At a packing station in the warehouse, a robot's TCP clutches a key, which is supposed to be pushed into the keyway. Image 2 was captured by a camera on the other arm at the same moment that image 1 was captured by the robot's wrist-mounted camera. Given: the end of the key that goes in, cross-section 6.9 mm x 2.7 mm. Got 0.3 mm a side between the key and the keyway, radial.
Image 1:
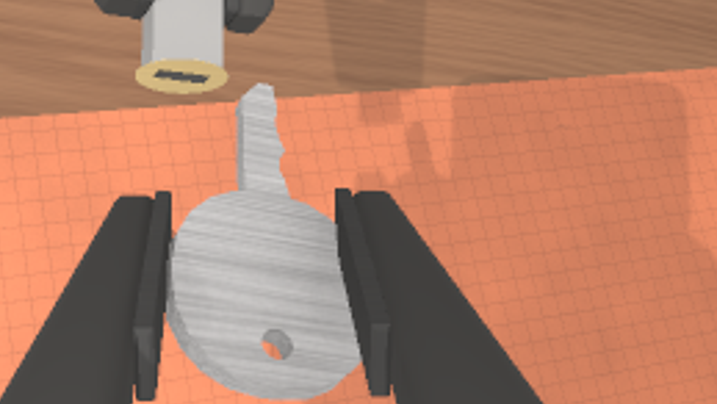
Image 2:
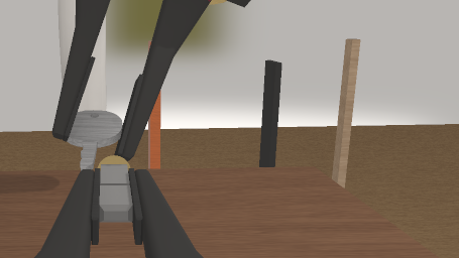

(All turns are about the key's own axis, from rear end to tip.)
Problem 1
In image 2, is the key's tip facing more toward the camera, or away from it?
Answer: Toward
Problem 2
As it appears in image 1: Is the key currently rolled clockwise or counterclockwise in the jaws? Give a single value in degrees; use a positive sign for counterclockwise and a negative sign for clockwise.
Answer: -20.4
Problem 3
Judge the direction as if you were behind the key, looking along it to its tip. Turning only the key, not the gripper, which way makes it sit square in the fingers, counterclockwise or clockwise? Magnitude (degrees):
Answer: Counterclockwise, 20.4°
